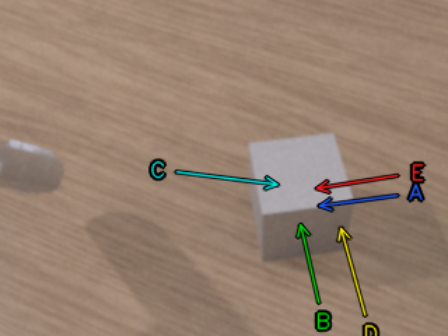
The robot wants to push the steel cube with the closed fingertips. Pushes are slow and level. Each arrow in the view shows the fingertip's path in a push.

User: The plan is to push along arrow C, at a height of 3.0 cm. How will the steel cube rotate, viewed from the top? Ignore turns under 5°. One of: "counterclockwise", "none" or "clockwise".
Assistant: none
